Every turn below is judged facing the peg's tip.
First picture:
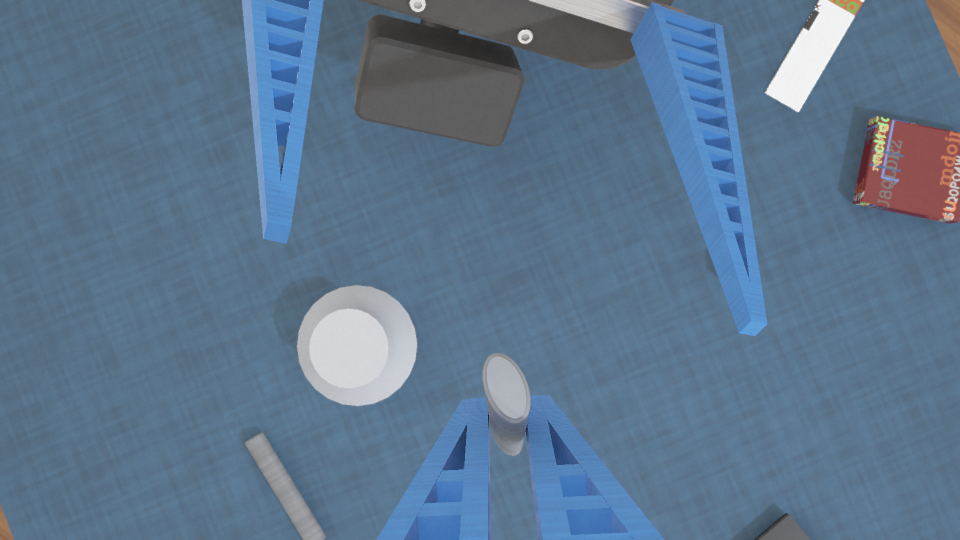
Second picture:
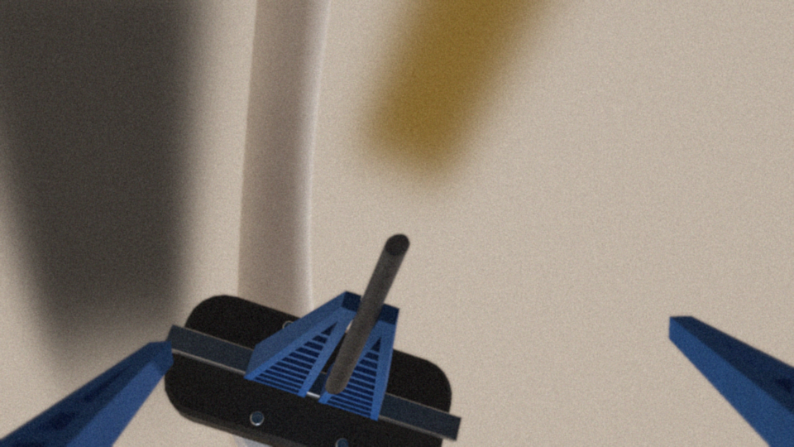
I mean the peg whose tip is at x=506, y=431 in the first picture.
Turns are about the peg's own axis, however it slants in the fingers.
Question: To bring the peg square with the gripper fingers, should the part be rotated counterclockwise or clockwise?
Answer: counterclockwise
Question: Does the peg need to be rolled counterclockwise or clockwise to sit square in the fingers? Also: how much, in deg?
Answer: counterclockwise, 18°
